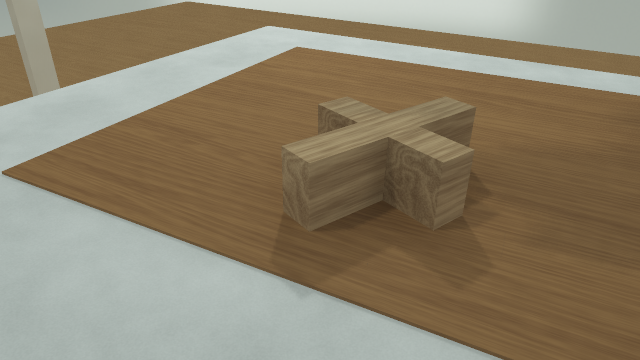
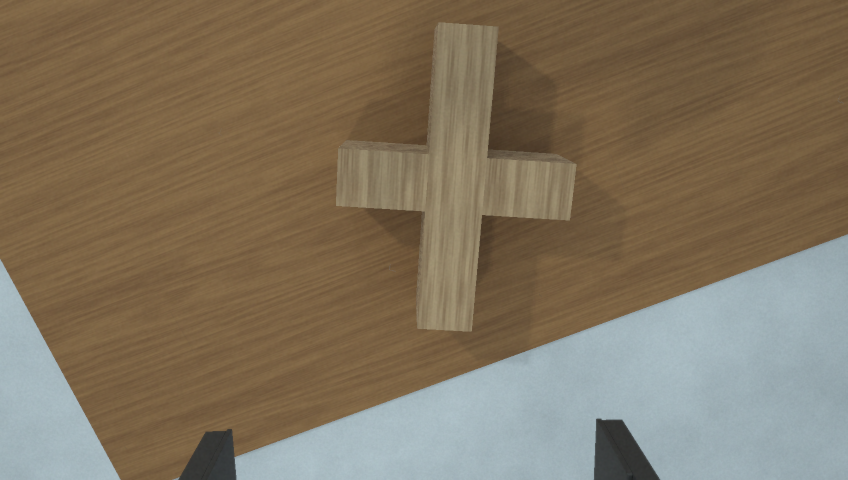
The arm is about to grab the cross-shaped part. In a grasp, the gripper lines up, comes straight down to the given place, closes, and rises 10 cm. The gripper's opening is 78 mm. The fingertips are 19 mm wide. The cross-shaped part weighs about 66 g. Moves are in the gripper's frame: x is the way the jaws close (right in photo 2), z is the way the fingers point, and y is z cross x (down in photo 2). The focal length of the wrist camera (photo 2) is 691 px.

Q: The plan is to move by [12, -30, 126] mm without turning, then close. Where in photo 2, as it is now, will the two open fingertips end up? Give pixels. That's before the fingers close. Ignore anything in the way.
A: [340, 219] and [543, 214]

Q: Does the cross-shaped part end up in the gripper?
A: No
